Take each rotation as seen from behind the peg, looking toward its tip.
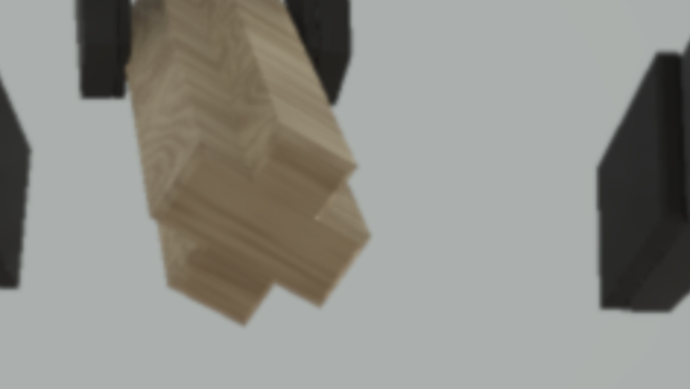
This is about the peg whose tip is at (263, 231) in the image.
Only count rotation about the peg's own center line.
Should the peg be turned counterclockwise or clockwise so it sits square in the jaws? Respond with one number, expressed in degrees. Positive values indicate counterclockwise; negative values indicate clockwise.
-29
